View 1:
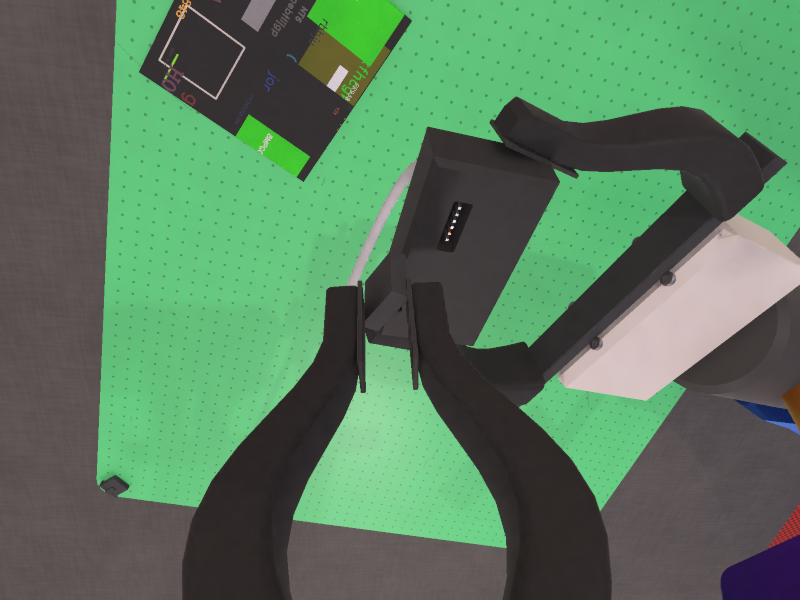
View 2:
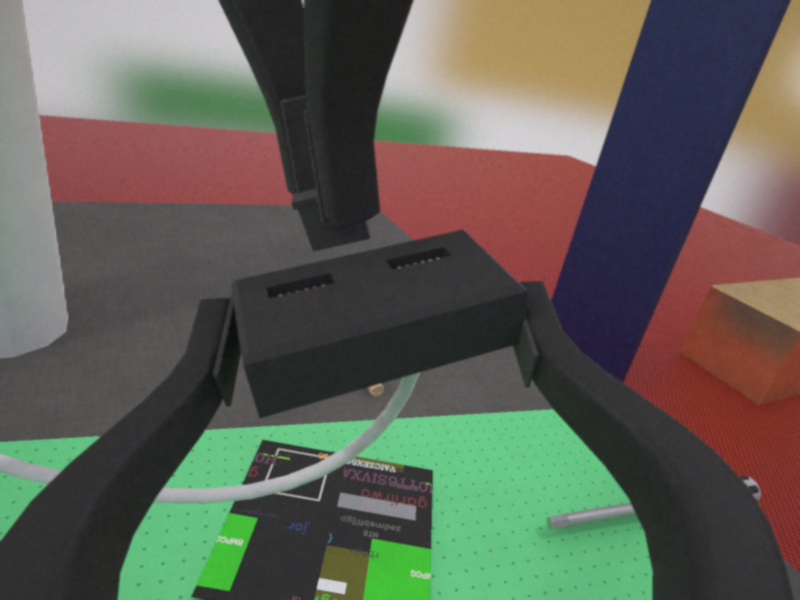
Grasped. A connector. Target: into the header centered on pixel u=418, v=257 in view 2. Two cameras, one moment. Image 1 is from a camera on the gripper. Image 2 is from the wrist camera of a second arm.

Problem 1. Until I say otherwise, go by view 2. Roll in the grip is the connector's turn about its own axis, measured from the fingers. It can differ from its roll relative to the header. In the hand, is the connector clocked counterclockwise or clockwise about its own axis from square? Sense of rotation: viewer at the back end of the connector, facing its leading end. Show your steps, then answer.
Across its leading end, its midline runs from (313, 247) to (370, 235)
Square in the fingers, that would run from (316, 254) to (366, 228)
So it's rolled about 30° clockwise
=> clockwise

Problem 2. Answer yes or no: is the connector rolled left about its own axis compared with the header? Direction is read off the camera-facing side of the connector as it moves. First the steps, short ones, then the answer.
Across its leading end, its midline runs from (313, 247) to (370, 235)
Matched to the header, that would run from (313, 251) to (369, 231)
So it's rolled about 15° left
=> yes

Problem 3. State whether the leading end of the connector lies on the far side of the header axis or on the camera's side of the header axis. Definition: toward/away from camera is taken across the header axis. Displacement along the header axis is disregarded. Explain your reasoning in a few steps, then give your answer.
View 2: leading end at (341, 241), header at (418, 257)
View 1: leading end at (385, 268), header at (453, 228)
Let g be the gap along the axis, d the offset away from view 2's camera, and s the offset to the right in view 2
s ≈ -18.5 mm
In view 2 it looks 5.2 mm out along the axis: 0.87 g + 0.5 d + 0.04 s = 5.2
In view 1 it looks 6.3 mm out along the axis: 0.61 g - 0.53 d - 0.58 s = 6.3
Solving: g = 1.2 mm, d = 9.8 mm
=> far side
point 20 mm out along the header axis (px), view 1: (465, 282)
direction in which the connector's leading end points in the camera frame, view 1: [-0.01, -0.80, 0.61]
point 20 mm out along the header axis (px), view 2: (414, 178)
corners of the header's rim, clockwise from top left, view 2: (385, 260), (444, 246), (452, 255), (391, 269)
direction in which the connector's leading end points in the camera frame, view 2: [0.21, 0.78, 0.58]
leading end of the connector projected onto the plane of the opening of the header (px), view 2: (342, 245)
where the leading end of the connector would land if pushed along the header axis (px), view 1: (384, 265)
